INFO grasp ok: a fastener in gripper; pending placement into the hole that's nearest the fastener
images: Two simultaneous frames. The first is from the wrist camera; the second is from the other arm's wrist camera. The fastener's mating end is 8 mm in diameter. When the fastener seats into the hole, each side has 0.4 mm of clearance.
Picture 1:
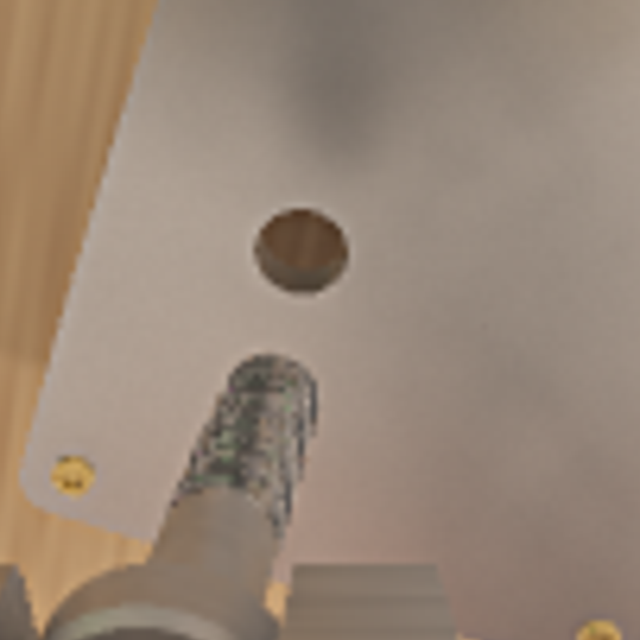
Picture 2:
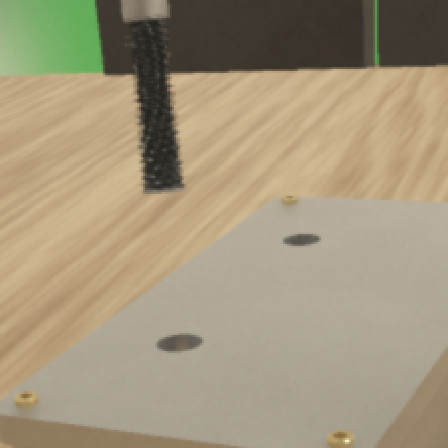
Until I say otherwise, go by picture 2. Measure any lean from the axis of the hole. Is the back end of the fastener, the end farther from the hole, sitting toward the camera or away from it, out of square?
Away from it
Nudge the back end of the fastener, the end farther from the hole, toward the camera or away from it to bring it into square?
Toward the camera
